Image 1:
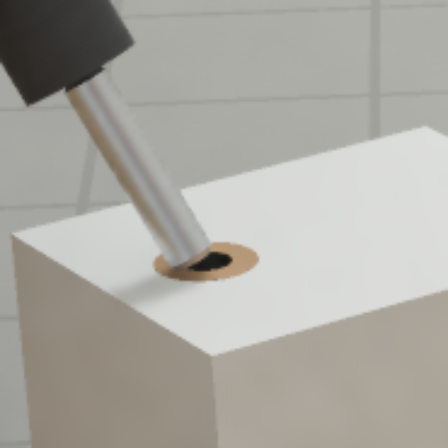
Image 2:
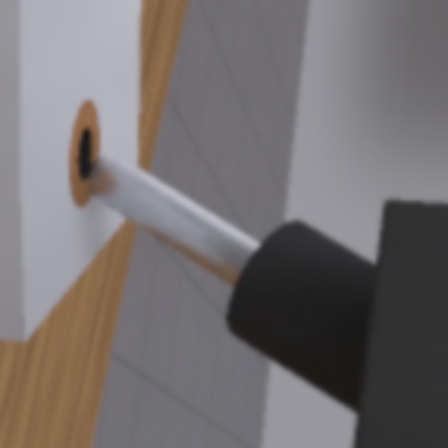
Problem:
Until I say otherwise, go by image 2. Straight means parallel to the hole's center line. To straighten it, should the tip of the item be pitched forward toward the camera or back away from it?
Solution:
The tip should be pitched forward toward the camera.
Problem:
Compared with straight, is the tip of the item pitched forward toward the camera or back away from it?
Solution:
The tip is pitched back away from the camera.
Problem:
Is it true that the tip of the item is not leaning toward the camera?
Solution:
Yes
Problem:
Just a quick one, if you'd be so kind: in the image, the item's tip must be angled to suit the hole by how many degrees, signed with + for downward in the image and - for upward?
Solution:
+23.3°
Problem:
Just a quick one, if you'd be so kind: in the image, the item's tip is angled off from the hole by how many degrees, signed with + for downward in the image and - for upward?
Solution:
-23.3°
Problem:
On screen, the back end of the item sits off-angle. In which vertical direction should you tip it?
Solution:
Up
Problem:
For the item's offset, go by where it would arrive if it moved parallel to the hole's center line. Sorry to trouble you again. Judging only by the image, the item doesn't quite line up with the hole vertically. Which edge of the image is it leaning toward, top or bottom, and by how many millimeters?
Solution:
Bottom, 1.3 mm
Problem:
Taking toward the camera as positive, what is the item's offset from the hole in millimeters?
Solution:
-1.7 mm
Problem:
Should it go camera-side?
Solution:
Yes.
